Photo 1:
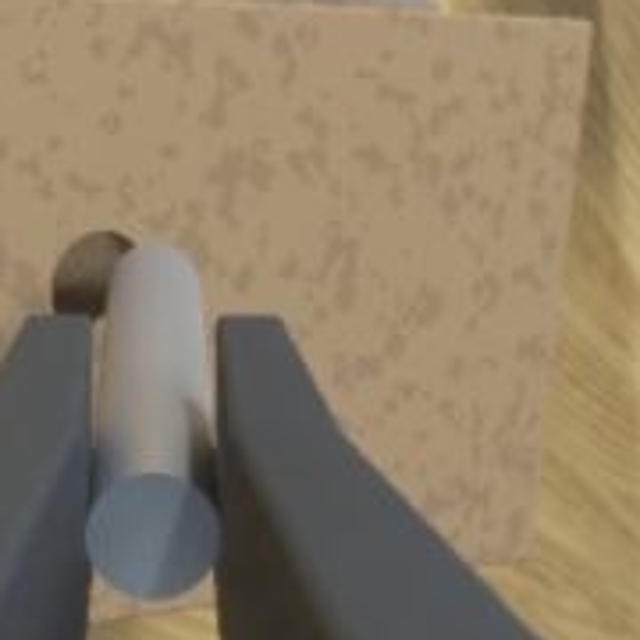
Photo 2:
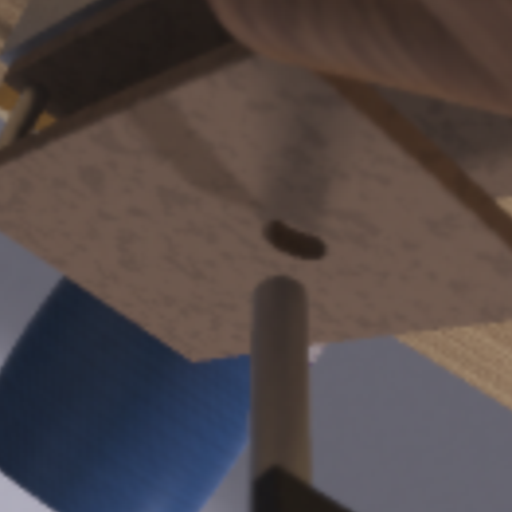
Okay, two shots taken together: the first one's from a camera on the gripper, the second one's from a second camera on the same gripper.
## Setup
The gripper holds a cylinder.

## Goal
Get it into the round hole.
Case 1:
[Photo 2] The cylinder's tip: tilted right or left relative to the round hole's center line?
left
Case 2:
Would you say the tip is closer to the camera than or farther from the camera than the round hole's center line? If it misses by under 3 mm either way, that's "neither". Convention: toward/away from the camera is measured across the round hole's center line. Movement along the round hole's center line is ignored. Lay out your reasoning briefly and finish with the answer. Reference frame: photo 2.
Photo 2: tip at (279,298), round hole at (293,240)
Photo 1: tip at (154,288), round hole at (99,285)
Let g be the gap along the axis, d the offset away from photo 2's camera, and s the offset to the right in photo 2
s ≈ 1.4 mm
In photo 2 it looks 8.6 mm out along the axis: 0.9 g + 0.44 d = 8.6
In photo 1 it looks -1.5 mm across the axis (down is positive): -0.77 d - 0.64 s = -1.5
Solving: g = 9.2 mm, d = 0.8 mm
Final answer: neither
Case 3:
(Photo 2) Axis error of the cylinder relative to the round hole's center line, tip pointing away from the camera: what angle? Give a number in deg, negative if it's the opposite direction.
31
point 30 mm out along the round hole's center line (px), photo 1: (295,357)
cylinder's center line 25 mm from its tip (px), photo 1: (153,368)
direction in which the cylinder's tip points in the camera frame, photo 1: [0.01, -0.23, 0.97]
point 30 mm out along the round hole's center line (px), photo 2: (219,418)
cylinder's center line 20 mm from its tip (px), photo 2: (280,388)
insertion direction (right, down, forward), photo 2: [0.35, -0.91, 0.24]
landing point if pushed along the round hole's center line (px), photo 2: (301,246)
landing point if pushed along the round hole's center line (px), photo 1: (99,269)
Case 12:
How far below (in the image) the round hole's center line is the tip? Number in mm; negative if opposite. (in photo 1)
-1.5
